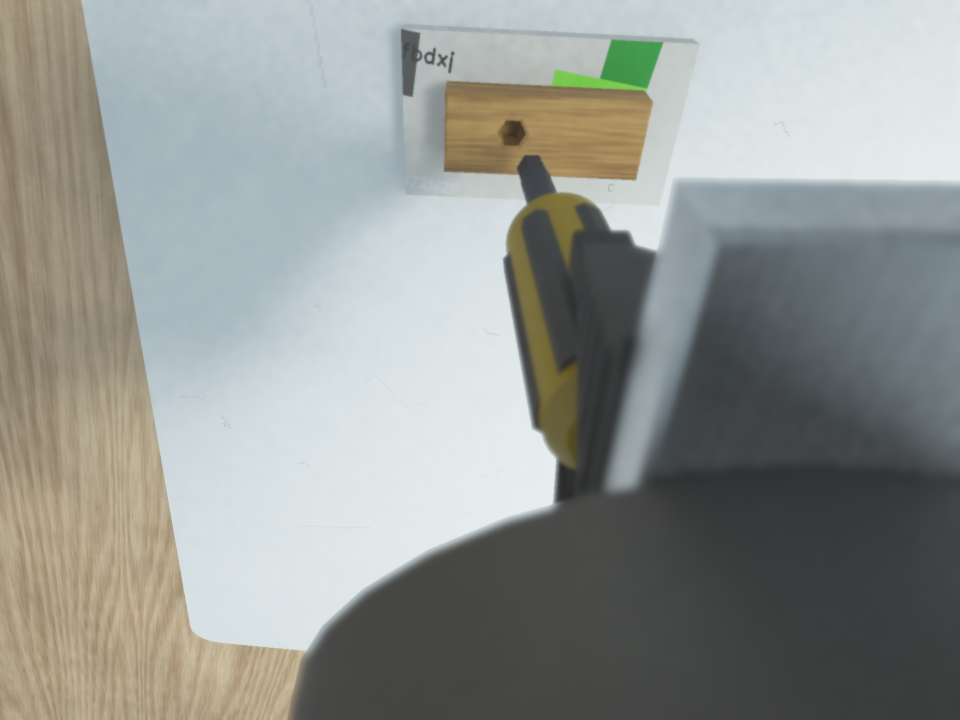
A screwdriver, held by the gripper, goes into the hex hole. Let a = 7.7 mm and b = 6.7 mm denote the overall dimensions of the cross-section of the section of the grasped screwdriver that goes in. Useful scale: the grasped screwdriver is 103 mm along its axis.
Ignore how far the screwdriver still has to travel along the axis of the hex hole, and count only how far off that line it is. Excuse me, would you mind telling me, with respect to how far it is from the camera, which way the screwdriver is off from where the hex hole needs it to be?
Too far from the camera

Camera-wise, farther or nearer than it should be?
Farther

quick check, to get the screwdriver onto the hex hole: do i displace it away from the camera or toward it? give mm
toward the camera, 4.9 mm

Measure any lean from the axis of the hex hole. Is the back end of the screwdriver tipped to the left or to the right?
right

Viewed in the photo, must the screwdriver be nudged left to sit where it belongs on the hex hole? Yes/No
Yes

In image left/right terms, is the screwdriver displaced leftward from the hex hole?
No

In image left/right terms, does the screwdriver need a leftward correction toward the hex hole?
Yes
